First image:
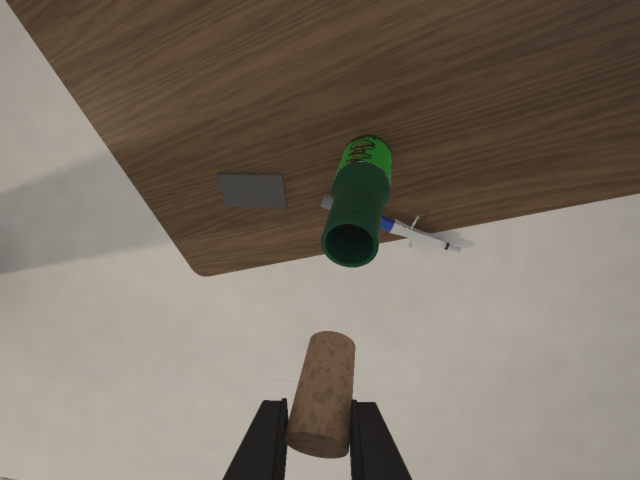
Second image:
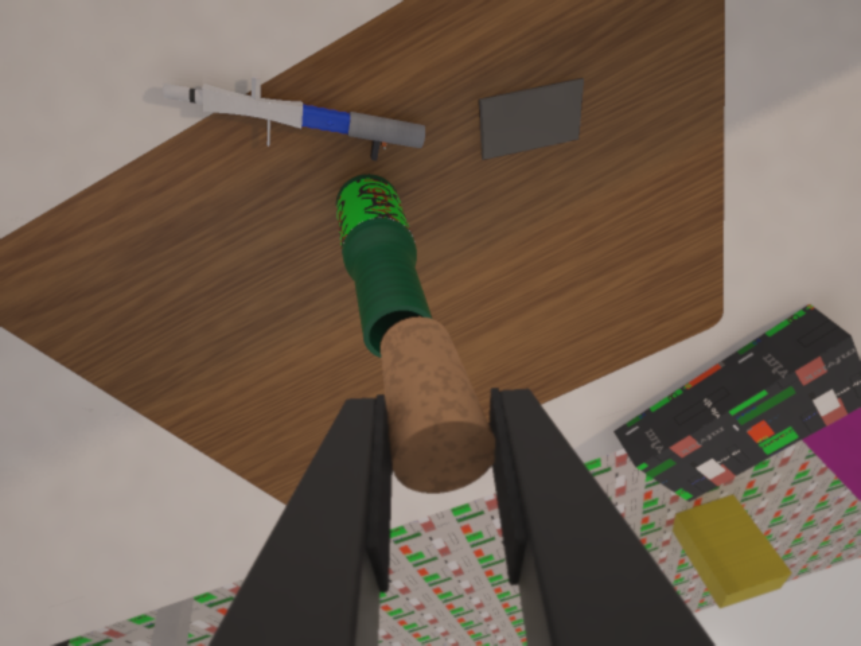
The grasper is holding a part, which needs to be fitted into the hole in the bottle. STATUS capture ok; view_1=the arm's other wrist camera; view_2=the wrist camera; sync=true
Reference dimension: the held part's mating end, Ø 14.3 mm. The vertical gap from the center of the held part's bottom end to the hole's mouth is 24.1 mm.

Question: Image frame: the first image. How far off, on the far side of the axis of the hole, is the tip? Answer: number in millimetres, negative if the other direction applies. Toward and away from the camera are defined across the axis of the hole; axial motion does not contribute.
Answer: 18.2
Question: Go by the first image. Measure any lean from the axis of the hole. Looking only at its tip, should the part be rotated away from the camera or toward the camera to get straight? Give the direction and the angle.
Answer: Away from the camera, 6.2°
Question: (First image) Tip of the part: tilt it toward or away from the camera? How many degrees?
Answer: Away, 6.2°
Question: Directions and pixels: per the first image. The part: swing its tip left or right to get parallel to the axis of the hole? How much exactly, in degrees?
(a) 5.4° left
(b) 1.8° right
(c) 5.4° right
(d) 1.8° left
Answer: b
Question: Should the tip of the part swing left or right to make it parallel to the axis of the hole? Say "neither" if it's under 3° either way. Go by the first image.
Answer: neither
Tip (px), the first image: (332, 344)
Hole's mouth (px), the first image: (349, 244)
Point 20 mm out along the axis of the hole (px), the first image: (340, 288)
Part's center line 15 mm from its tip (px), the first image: (324, 396)
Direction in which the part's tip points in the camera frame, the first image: [0.17, -0.65, 0.74]
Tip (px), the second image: (415, 346)
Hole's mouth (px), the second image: (399, 334)
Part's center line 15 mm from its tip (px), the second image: (430, 402)
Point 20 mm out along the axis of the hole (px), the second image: (414, 394)
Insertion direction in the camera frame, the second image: [-0.21, -0.64, 0.74]
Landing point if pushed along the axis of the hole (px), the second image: (395, 273)
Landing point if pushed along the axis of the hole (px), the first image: (343, 287)
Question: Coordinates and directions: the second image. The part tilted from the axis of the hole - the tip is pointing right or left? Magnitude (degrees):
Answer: 0.5° right
